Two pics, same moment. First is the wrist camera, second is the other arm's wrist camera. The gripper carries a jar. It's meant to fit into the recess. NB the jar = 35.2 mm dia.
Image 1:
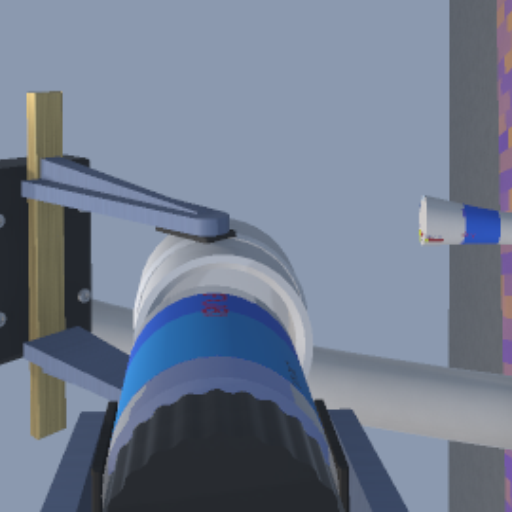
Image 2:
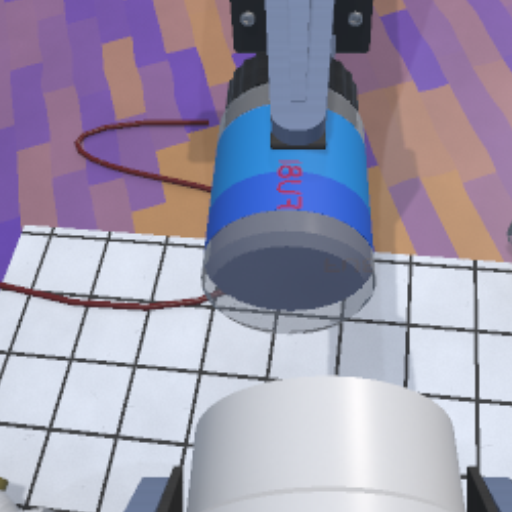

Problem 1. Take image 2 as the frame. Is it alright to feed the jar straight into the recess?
Not yet. Shift the jar 7 mm to the right and 3 mm further from the camera. Then guide it straight in.
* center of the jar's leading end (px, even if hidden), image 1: [212, 365]
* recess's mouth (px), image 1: [223, 344]
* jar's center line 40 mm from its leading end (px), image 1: [219, 477]
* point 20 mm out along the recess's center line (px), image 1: [226, 381]
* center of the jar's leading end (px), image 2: [288, 293]
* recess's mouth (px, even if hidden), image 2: [324, 438]
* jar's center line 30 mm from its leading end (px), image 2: [290, 180]
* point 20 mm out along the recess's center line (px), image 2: [322, 335]
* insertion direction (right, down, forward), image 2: [0.00, 0.68, -0.73]
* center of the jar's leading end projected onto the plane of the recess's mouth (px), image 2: [285, 430]
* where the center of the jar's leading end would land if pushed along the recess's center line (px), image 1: [209, 317]
